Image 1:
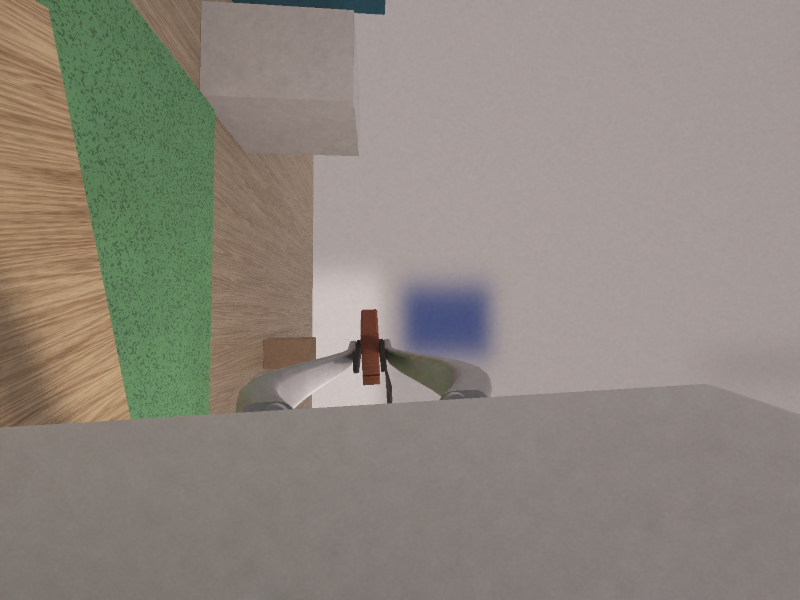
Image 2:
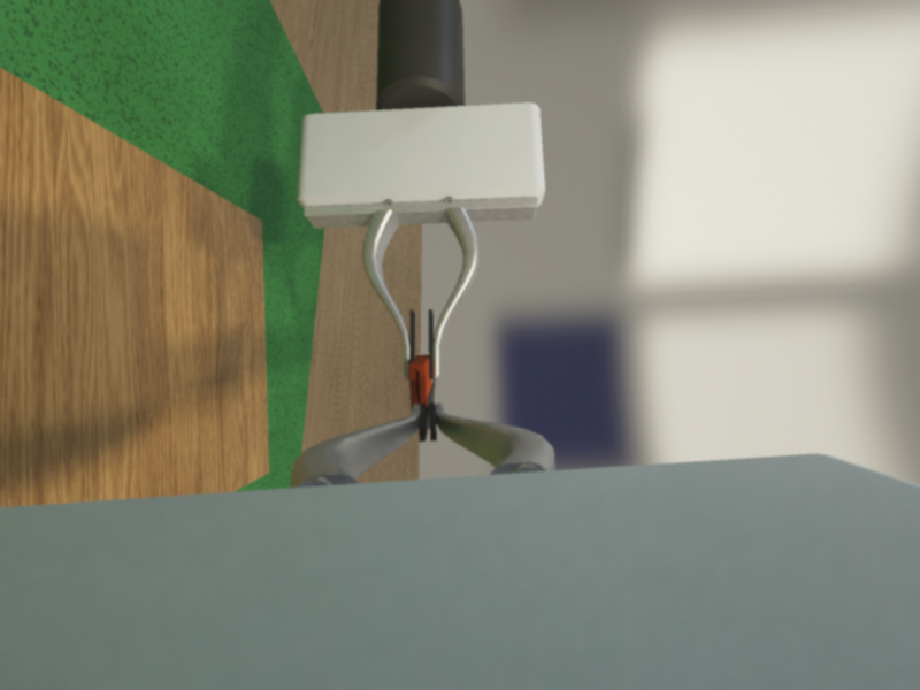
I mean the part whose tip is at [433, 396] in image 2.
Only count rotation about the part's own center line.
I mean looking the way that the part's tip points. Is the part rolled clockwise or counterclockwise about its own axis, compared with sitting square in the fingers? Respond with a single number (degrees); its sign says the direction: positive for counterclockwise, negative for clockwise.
-6
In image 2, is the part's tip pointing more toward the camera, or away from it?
Away
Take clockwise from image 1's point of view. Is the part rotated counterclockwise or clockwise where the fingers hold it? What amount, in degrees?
6° counterclockwise
